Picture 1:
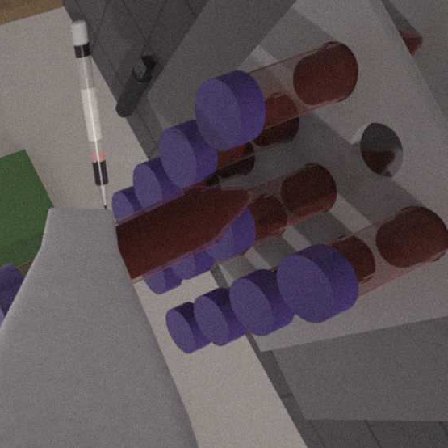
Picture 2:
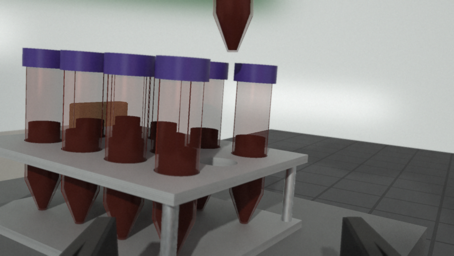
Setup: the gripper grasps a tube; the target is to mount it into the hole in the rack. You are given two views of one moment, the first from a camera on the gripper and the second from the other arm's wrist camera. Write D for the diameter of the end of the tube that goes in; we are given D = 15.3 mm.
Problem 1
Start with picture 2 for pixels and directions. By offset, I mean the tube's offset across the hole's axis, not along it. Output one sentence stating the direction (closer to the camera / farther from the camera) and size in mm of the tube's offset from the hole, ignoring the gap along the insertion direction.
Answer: The tube is 1 mm farther from the camera.

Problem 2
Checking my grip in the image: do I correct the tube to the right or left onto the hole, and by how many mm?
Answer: Left, 3 mm

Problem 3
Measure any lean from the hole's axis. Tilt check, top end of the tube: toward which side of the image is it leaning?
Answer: Left
